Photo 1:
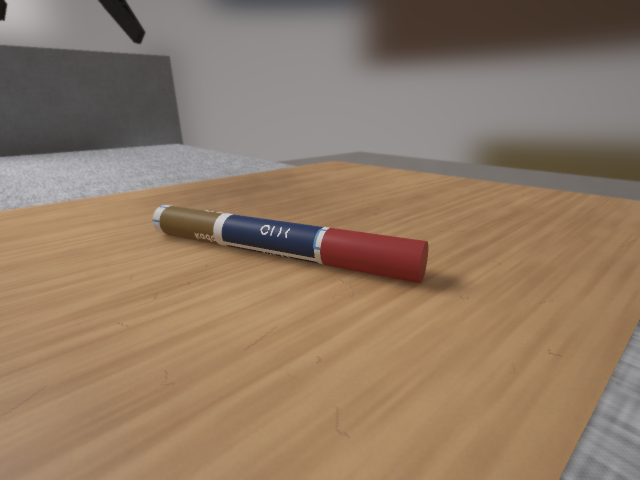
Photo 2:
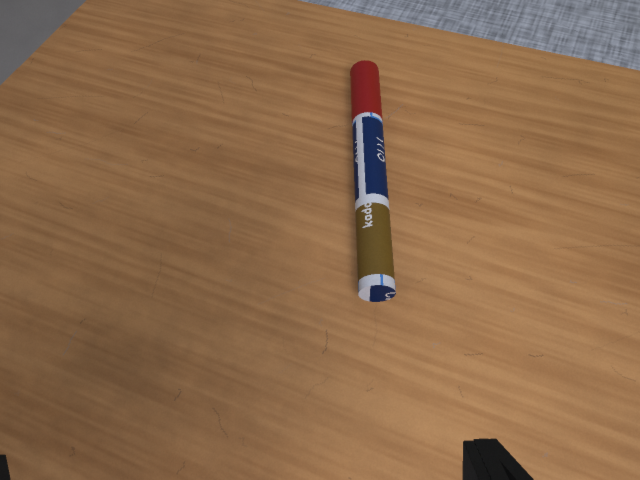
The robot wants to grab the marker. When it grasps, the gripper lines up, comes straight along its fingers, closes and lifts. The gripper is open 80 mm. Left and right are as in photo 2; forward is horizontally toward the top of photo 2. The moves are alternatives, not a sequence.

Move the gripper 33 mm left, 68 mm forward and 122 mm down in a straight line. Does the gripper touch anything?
Yes.

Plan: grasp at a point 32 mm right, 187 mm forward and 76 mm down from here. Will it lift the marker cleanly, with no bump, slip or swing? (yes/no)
no

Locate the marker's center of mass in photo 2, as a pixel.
(369, 166)
